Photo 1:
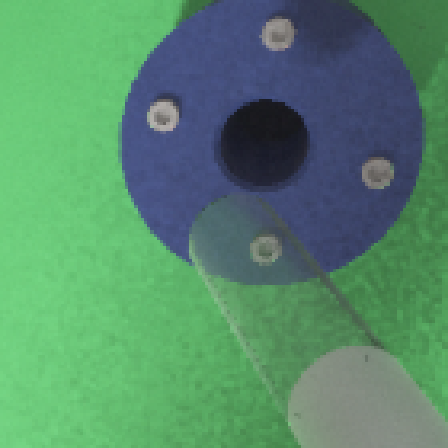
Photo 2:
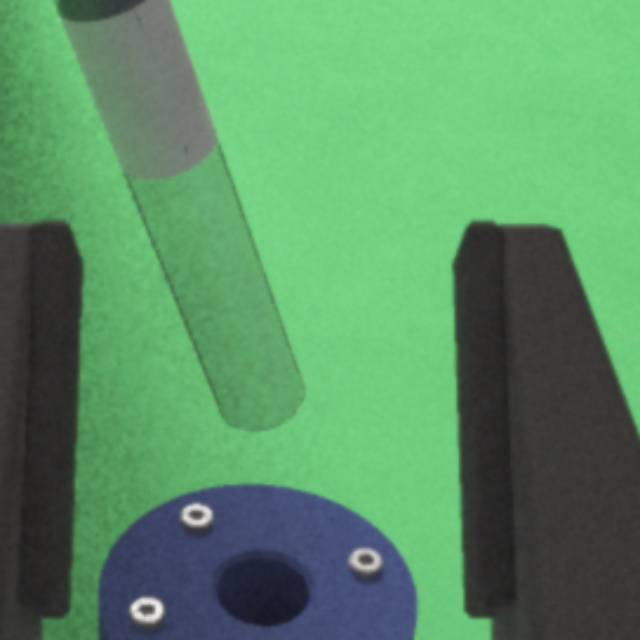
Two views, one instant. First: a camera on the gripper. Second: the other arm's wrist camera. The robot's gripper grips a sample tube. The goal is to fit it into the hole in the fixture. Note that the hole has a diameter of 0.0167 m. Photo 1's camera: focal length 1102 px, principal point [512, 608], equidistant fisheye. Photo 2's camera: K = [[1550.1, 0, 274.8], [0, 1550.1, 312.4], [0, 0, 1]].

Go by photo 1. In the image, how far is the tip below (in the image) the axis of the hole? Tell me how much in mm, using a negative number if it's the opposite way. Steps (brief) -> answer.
Tip at [233, 235], hole at [264, 143]
Gap along the axis ≈ 34.9 mm
Pushed straight in, it lands at [244, 187]
Its miss has a component of 41.2 px down in the image
Scale that way ≈ 5.17 px/mm
Offset = 41.2 / 5.17 = 8.0 mm
Answer: 8.0
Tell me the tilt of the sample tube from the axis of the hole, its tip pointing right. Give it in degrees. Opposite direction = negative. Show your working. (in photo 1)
Tip at [233, 235]
50 mm back along its center line: [338, 387]
If it were straight, that would be at [208, 349]
The difference has a component of 124.1 px right
At about 8.4 px/mm, that's 124.1 / 8.4 = 14.8 mm
Its back end leans asin(14.8 / 50) = 17° that way, so its tip points left
Answer: -17
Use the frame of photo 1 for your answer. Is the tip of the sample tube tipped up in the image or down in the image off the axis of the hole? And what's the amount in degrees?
9° up
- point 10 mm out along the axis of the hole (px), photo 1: [262, 154]
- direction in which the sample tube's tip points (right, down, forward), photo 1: [-0.45, -0.63, 0.63]
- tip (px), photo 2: [263, 402]
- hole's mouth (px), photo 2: [263, 587]
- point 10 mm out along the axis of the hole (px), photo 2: [267, 546]
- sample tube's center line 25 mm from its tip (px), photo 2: [222, 292]
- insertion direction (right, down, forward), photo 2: [-0.07, 0.81, 0.58]
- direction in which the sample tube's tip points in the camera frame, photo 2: [0.26, 0.73, 0.63]
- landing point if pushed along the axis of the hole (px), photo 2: [252, 551]
